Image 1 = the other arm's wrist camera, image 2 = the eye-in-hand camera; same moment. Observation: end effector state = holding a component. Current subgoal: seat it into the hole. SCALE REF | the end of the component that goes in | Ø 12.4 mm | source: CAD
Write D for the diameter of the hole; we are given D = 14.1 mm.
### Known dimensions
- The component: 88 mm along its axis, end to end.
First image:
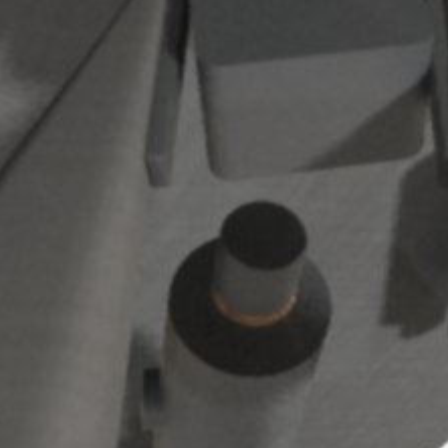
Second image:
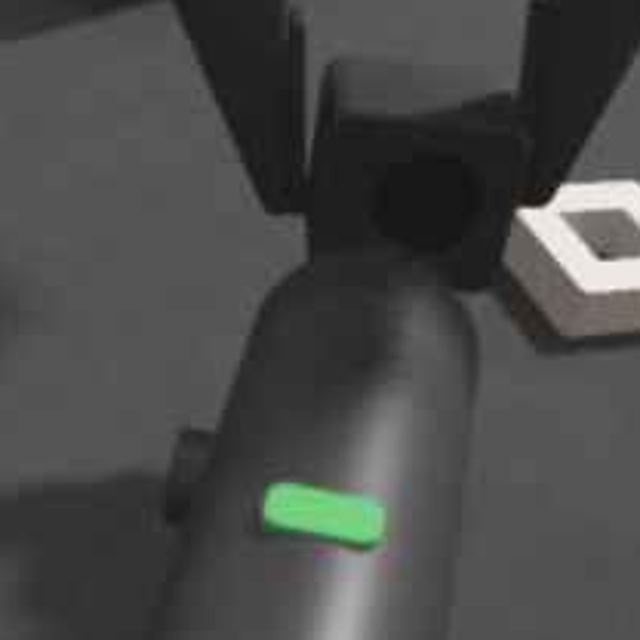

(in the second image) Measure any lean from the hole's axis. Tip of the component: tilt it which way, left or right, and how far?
9.5° to the left

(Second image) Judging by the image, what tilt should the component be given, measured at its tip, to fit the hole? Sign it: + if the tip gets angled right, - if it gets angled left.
-9.5°

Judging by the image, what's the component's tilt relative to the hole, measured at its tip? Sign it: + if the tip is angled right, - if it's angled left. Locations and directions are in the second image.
9.5°

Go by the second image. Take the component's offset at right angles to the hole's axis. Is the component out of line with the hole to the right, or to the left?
left

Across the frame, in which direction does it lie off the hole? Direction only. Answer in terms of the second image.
left

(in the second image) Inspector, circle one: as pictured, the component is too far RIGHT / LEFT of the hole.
Left

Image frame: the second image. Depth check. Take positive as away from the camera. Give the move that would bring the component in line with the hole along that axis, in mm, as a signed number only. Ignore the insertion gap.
+3

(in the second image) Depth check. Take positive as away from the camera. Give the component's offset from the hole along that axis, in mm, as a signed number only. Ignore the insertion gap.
-3

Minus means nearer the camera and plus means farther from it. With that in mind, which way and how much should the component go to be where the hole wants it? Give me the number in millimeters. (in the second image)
+3 mm

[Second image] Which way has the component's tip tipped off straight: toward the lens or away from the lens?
Away from the lens, by 2.5°.
